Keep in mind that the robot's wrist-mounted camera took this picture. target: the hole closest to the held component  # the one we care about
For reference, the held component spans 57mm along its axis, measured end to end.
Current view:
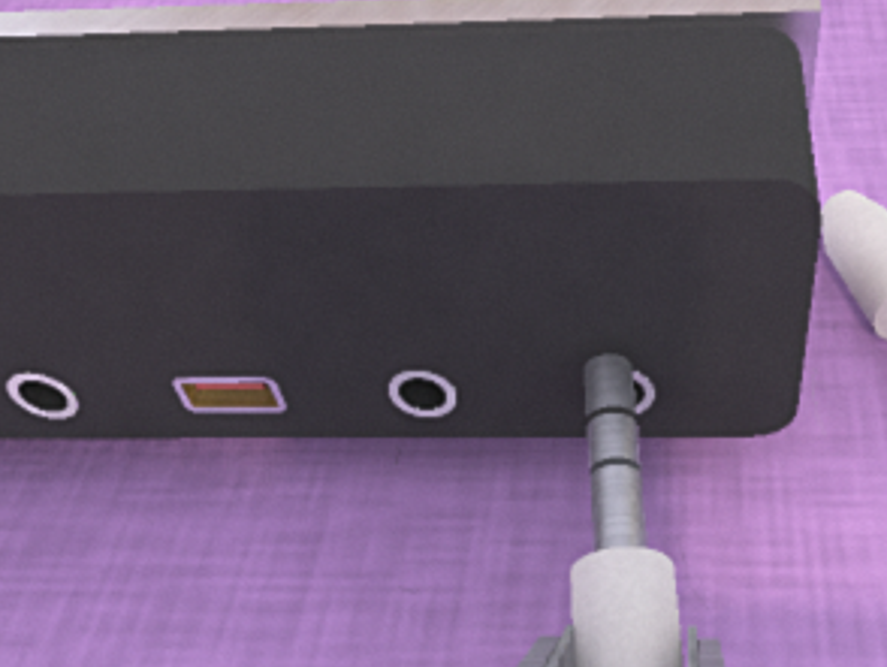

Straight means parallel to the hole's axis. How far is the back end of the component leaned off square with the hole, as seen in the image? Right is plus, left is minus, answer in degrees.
6.1°
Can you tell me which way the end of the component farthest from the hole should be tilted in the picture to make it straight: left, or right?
Left
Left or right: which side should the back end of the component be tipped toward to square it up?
Left
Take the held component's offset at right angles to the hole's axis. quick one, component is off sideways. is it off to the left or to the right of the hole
to the left
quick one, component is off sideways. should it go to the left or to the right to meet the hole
to the right
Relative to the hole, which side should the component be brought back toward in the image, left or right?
Right
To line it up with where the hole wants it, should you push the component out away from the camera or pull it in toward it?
Push out
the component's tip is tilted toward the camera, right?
yes
